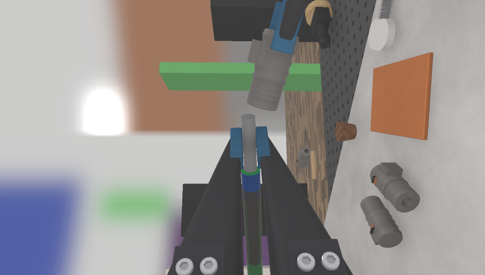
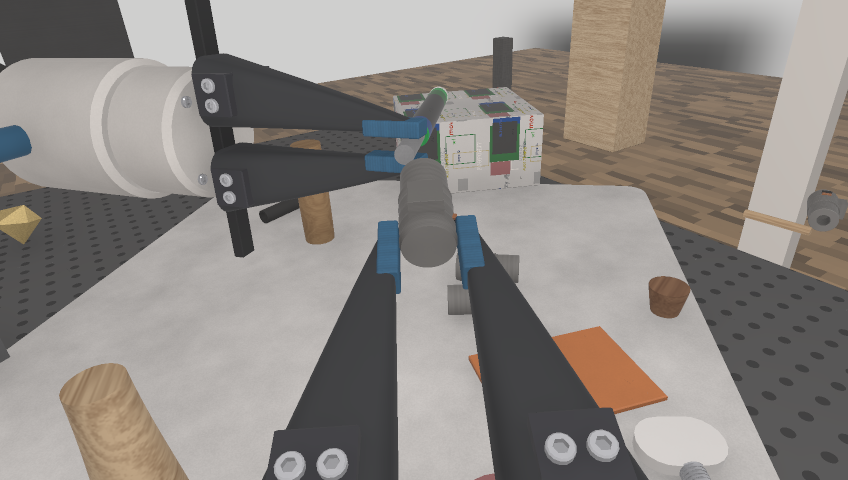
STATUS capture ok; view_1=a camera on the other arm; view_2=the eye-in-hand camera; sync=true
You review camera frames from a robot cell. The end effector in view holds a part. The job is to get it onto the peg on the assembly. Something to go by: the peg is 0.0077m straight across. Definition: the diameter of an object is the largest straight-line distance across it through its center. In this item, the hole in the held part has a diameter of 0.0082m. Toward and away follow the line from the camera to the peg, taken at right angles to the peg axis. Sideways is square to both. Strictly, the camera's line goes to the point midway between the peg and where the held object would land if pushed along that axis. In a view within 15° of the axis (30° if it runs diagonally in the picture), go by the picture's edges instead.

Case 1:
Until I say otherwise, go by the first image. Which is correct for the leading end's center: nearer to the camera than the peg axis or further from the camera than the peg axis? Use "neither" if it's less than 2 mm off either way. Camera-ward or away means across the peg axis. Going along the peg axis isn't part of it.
Further

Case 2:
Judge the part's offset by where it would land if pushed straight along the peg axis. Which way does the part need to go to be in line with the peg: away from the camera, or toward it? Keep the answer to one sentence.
It needs to go toward the camera.

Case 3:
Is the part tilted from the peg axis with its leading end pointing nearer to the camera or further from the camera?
Nearer

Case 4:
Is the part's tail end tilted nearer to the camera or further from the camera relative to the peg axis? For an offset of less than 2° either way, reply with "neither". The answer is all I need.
Further

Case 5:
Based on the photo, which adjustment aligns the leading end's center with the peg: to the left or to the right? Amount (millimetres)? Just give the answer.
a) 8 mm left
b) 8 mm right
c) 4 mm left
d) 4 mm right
a
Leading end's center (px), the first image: (261, 105)
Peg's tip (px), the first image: (248, 116)
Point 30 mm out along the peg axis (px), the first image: (245, 61)
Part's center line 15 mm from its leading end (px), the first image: (268, 79)
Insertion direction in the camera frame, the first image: [0.05, 0.88, 0.47]
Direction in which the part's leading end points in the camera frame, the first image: [-0.24, 0.92, 0.32]
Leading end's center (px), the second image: (423, 177)
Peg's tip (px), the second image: (404, 154)
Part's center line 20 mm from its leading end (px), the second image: (425, 209)
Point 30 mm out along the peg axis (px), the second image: (390, 178)
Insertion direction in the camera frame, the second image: [0.12, -0.41, 0.90]
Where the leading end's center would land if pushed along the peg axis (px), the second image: (424, 175)
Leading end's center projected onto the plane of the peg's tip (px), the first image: (261, 110)

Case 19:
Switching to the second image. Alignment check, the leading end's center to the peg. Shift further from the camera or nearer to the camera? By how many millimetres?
4 mm nearer

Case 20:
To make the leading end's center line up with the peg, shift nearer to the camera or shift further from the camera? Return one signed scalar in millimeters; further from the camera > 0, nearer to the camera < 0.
-4

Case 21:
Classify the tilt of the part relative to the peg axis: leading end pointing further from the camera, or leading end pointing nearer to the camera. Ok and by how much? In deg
11.4° nearer

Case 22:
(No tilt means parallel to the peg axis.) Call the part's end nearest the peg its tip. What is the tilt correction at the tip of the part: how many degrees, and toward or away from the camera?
11.4° away from the camera
